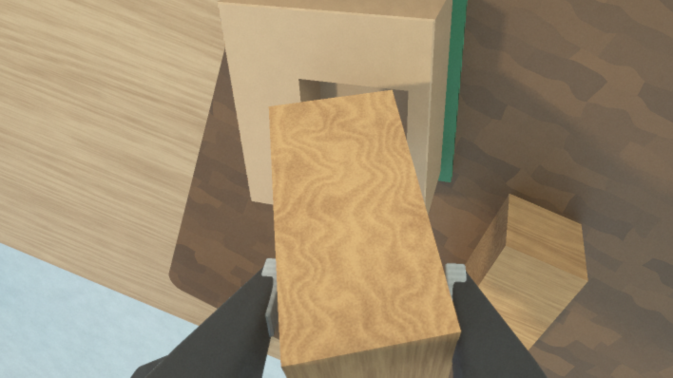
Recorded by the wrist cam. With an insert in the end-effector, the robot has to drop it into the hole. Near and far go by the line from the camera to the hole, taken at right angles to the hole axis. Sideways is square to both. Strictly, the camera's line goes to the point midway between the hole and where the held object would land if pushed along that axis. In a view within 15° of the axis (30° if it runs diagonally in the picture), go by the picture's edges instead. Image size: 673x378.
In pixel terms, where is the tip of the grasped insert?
[336, 139]

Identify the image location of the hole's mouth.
[353, 134]

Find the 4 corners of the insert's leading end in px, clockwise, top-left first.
[268, 106], [392, 89], [392, 165], [288, 181]

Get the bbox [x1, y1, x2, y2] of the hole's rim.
[298, 78, 408, 186]

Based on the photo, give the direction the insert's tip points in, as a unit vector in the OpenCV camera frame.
[-0.19, -0.74, 0.65]

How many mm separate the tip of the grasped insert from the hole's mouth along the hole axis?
21.2 mm

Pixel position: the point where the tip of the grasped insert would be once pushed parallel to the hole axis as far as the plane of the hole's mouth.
[355, 110]

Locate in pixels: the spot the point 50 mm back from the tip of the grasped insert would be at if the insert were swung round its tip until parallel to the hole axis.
[270, 238]

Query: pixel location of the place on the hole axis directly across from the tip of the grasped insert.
[335, 164]

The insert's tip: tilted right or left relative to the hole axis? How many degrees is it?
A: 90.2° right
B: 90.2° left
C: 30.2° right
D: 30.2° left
D

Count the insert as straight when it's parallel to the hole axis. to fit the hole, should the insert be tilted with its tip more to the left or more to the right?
right

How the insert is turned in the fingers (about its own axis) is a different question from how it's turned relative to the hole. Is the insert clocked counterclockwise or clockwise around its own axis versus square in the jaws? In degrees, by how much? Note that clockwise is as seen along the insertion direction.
Clockwise, 0.1°

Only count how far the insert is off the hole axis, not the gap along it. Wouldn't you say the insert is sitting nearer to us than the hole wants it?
Yes

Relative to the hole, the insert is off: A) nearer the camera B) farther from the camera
A

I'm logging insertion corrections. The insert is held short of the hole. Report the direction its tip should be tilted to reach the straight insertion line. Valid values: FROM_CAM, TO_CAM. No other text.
FROM_CAM

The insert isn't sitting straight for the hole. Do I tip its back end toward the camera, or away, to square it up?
Toward

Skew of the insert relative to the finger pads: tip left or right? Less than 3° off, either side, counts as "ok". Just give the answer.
Left
